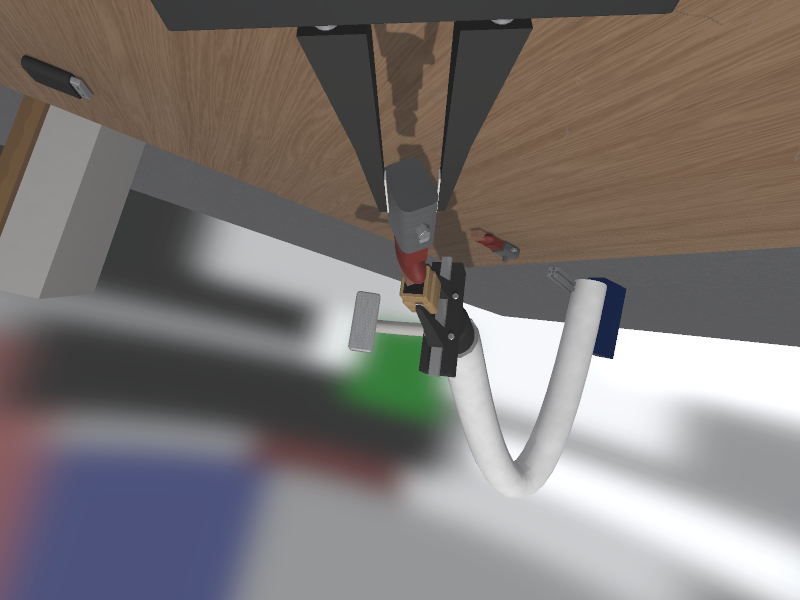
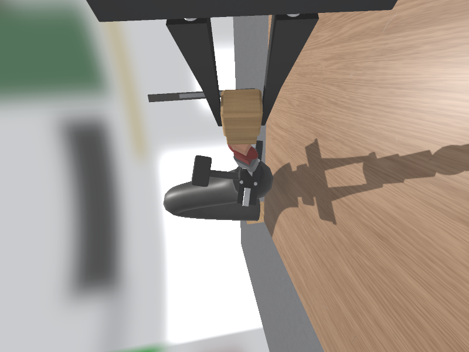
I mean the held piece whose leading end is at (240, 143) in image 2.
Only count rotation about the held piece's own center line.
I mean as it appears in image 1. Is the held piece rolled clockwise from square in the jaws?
no

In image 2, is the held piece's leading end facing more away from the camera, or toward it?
toward

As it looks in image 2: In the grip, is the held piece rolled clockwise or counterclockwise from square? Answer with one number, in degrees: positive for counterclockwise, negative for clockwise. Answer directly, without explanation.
-21

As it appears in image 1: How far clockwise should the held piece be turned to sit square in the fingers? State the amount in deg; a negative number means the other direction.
+21
